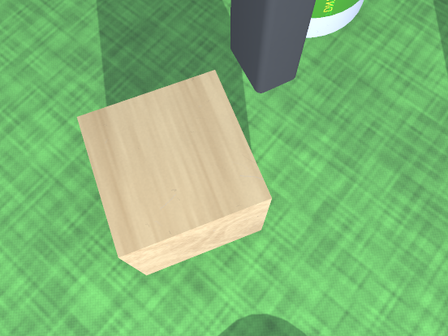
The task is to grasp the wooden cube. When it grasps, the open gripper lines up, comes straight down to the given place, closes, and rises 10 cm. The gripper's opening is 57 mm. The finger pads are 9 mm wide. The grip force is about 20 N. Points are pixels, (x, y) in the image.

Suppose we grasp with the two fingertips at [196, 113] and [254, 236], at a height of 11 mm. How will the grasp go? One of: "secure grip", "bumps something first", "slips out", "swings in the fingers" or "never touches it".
secure grip
